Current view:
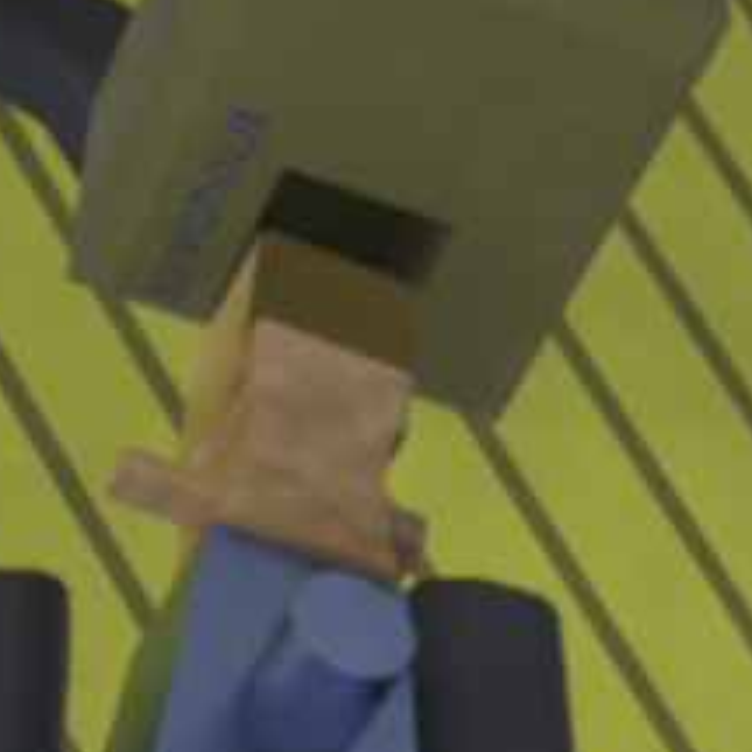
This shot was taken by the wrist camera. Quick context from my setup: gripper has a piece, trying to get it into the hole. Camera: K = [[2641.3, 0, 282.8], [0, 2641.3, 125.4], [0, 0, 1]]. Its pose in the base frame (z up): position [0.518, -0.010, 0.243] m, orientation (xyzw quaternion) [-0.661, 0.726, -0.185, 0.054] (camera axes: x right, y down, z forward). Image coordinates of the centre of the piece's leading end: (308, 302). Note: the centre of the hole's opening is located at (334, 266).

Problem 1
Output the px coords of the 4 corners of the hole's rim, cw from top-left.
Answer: (284, 166), (456, 226), (382, 361), (215, 305)

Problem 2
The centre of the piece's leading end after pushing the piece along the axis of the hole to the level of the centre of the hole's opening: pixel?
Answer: (310, 236)

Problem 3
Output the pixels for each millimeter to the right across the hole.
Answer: 16.9

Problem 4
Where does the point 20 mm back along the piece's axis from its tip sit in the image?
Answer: (277, 544)

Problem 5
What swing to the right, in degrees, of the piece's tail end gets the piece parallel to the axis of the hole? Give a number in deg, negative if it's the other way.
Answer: 4

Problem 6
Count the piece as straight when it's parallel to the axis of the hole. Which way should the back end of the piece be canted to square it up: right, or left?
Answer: It should be canted right.

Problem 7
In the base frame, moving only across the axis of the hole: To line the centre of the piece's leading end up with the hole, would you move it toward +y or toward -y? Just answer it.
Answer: -y

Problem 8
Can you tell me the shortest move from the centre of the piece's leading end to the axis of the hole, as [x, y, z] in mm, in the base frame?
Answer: [-1.5, -1.5, -1.4]

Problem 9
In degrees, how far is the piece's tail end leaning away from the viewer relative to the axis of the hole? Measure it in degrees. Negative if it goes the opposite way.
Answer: 1

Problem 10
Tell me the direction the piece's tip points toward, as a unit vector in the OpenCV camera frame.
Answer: [0.09, -0.56, 0.83]

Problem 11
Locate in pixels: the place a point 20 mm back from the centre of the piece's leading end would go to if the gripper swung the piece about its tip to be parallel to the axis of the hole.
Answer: (302, 540)

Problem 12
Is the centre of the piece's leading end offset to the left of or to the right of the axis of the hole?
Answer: Left

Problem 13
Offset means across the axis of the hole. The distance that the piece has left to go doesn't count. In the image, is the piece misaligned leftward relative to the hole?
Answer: Yes

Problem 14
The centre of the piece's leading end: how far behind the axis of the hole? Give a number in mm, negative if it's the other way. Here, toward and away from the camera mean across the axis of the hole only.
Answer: -2

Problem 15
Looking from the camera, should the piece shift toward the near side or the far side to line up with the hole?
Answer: Far side

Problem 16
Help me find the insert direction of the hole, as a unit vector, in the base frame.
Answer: [0.78, -0.22, -0.59]

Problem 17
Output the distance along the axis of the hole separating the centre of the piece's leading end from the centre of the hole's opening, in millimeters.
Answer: 6 mm

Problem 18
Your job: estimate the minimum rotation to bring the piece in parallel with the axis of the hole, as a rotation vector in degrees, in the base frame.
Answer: [2, 1, 3]

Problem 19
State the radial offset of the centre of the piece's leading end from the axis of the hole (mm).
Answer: 3 mm
